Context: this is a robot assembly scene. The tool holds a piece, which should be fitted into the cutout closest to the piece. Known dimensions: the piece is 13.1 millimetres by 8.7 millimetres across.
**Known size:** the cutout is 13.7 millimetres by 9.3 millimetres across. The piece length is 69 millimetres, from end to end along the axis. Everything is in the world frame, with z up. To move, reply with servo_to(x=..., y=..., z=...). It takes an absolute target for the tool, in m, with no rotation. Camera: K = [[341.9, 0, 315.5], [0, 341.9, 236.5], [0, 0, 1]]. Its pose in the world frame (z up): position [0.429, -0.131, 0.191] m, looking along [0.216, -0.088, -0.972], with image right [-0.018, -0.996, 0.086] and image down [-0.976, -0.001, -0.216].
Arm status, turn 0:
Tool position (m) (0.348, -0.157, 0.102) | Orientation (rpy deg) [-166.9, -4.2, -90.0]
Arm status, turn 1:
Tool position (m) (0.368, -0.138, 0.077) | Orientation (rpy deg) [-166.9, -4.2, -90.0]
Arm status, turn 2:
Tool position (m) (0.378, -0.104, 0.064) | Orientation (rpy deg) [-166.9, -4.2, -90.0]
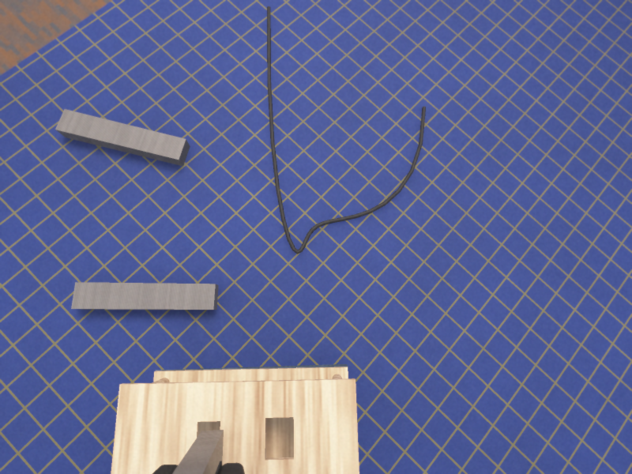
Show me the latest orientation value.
[-166.9, -4.2, -90.0]

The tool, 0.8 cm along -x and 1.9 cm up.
servo_to(x=0.370, y=-0.104, z=0.083)

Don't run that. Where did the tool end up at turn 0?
(0.348, -0.157, 0.102)

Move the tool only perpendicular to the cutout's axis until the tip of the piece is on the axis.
servo_to(x=0.381, y=-0.102, z=0.064)
